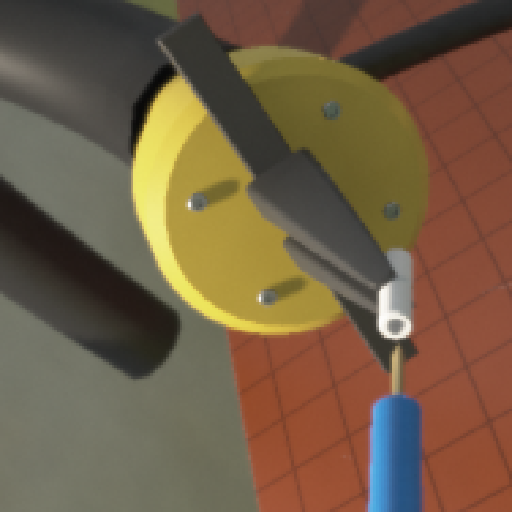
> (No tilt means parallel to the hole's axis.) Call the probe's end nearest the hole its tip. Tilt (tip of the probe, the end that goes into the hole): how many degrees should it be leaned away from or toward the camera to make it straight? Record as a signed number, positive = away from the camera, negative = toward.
8°

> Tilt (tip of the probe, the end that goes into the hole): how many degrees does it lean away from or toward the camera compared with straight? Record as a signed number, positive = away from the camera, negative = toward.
-8°

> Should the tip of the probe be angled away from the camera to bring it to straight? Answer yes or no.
yes

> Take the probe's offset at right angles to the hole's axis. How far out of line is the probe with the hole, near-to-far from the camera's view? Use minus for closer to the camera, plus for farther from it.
+4.2 mm

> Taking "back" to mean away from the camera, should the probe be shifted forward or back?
forward

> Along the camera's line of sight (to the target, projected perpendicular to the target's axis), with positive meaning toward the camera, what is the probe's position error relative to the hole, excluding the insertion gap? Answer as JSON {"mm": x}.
{"mm": -4.2}
